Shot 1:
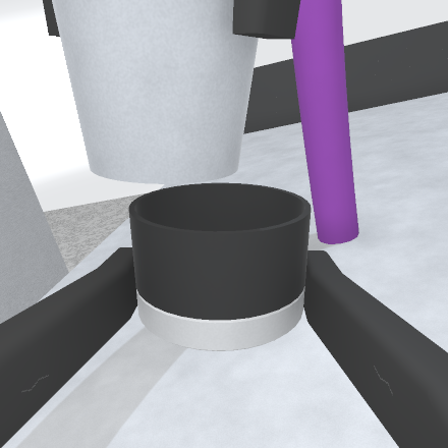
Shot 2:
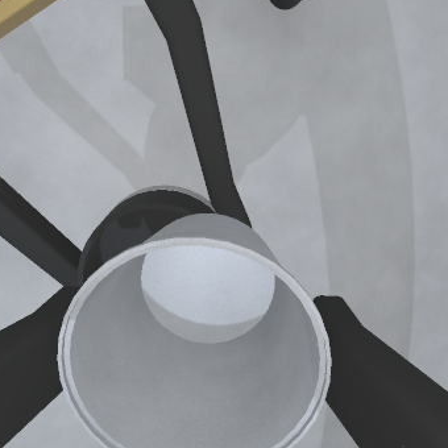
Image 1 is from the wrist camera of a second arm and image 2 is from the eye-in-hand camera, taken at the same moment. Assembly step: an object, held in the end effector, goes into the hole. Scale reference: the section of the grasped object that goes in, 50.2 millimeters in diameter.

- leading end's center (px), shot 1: (165, 165)
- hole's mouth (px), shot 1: (220, 203)
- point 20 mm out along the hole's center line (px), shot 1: (219, 143)
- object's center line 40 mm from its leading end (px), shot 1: (161, 36)
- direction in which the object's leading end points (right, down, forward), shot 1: [-0.03, 0.91, 0.40]
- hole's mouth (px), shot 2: (157, 282)
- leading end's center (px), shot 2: (207, 281)
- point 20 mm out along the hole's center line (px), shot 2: (151, 301)
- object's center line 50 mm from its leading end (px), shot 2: (198, 341)
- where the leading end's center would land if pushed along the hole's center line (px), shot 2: (208, 271)
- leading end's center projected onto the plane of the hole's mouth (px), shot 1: (167, 198)
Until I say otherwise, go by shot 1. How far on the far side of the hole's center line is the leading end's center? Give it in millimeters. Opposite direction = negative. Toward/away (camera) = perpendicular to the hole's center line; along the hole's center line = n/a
8.1
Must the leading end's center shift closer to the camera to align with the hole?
yes
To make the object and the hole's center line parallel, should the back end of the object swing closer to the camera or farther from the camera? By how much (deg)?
farther, 1 deg
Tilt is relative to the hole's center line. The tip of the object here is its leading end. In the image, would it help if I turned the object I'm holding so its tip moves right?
Yes
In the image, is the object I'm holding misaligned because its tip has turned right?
No
